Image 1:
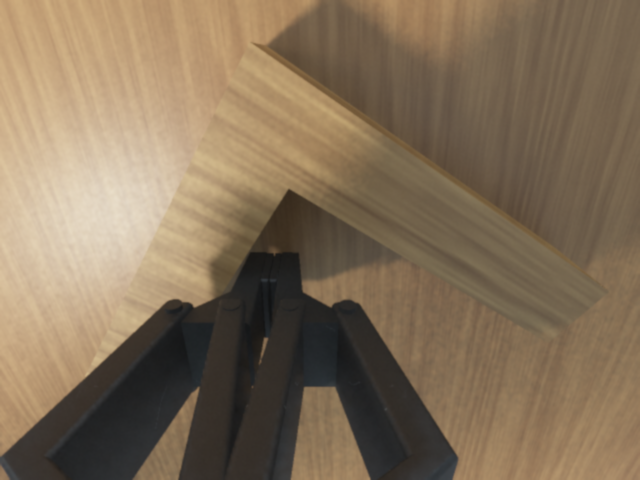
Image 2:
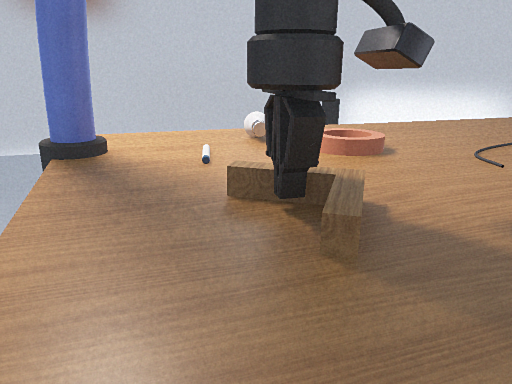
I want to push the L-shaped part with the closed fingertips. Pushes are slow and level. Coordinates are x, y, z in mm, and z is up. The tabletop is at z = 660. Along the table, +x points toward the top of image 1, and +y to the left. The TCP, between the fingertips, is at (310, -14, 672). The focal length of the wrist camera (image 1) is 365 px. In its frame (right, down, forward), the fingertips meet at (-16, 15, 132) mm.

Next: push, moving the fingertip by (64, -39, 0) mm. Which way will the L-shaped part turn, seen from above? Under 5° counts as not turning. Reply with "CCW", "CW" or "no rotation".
no rotation

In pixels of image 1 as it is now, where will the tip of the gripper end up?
(400, 87)

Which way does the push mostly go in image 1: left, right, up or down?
up

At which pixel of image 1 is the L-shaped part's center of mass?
(306, 237)
